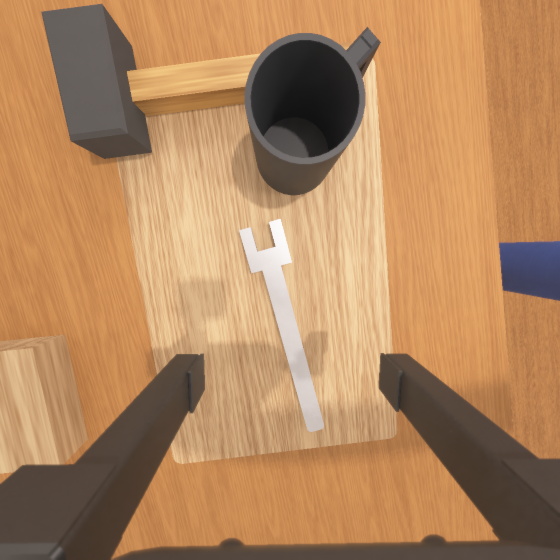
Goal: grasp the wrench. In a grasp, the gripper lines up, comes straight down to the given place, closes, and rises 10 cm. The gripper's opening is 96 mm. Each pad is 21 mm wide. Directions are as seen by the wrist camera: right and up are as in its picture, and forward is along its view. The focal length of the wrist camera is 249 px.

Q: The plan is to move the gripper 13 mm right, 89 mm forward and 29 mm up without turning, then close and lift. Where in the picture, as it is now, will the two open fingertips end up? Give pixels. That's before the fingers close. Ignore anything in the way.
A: [249, 303] and [354, 303]

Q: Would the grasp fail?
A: Yes.
